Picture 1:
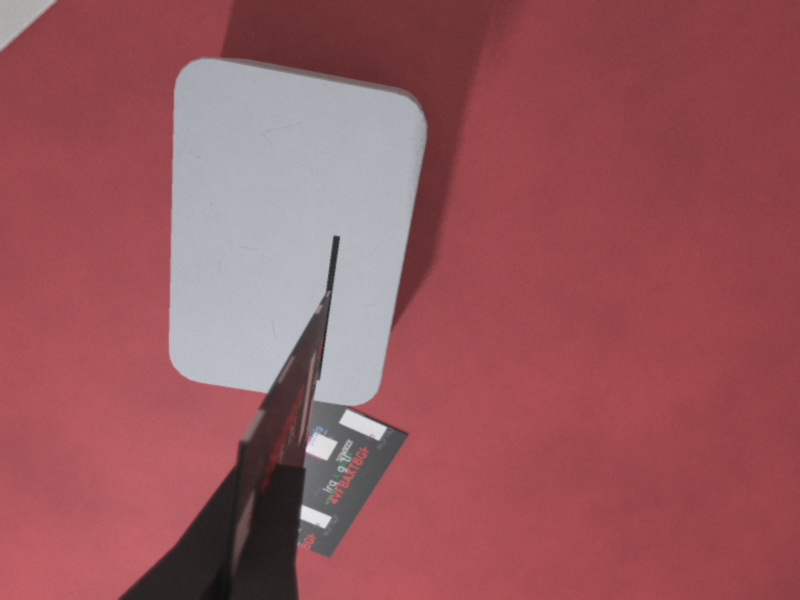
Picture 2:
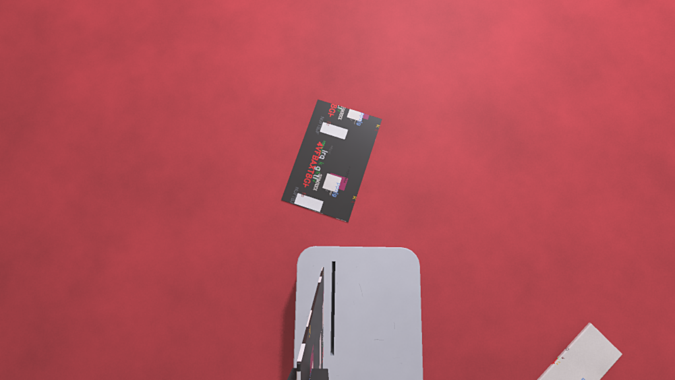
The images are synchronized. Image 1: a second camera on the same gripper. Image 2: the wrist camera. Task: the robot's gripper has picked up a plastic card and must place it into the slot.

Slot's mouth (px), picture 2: (332, 307)
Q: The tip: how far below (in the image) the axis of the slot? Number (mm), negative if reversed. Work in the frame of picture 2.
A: -0.3
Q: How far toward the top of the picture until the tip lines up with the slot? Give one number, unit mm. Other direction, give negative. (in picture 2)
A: -0.3
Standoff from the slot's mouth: 49.1 mm
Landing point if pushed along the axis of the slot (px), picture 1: (335, 313)
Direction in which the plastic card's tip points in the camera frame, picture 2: [0.02, -0.01, 1.00]
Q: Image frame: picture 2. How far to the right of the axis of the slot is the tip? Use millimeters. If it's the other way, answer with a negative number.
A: -3.4
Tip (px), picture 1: (313, 388)
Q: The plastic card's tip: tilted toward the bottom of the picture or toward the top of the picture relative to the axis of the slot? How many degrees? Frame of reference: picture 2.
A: 11° up
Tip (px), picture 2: (322, 324)
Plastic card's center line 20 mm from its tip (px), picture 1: (302, 420)
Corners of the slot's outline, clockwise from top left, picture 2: (331, 261), (335, 261), (334, 355), (330, 355)
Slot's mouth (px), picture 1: (326, 311)
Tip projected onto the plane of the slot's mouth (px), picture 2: (327, 306)
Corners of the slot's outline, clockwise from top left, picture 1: (333, 235), (340, 236), (320, 380), (313, 379)
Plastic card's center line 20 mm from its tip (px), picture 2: (319, 344)
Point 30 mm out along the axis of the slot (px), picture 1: (312, 352)
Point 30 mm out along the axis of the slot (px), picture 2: (331, 316)
